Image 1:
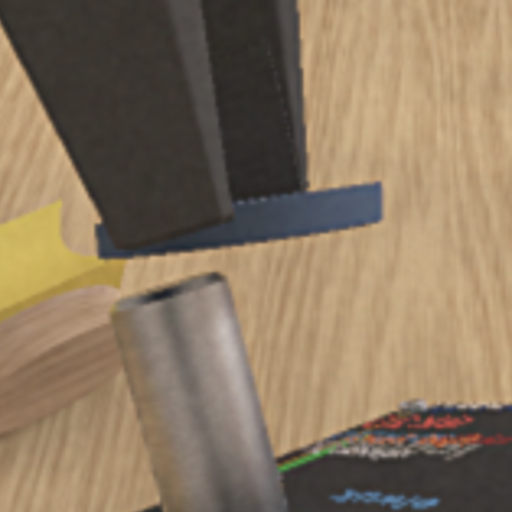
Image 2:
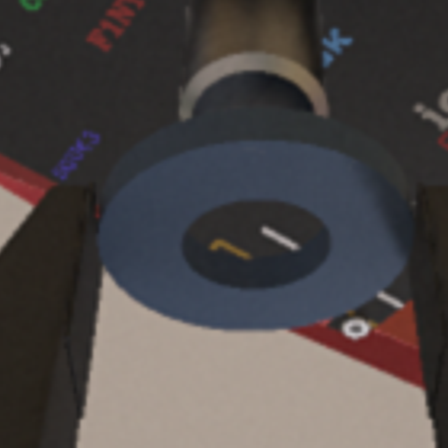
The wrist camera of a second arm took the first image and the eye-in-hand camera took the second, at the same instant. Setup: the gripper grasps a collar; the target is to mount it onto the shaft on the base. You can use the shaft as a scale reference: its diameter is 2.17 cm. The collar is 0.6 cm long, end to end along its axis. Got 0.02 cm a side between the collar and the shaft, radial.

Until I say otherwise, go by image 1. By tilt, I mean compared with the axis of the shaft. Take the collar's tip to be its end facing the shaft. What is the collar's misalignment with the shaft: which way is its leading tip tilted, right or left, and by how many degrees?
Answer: Left, 10 degrees
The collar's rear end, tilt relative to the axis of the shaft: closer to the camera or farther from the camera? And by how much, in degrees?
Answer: Closer, 1°
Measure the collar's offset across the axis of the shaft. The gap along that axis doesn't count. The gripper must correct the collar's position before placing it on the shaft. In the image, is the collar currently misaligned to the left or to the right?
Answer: To the right
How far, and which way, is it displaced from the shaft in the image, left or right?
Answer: 13.2 mm right
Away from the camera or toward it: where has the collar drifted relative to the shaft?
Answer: Toward it
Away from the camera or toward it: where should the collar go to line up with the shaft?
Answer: Away from it
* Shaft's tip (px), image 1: (164, 286)
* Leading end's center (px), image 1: (234, 240)
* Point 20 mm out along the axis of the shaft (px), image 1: (136, 179)
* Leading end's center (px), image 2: (255, 213)
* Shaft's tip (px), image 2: (253, 122)
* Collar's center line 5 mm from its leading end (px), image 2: (256, 239)
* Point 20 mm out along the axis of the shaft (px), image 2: (253, 214)
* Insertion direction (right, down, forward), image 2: [0.00, -0.69, 0.72]
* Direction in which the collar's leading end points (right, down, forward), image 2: [-0.03, -0.80, 0.59]
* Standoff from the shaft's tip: 4.5 mm
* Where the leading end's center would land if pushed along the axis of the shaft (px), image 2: (255, 194)
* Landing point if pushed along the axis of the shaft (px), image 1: (240, 265)
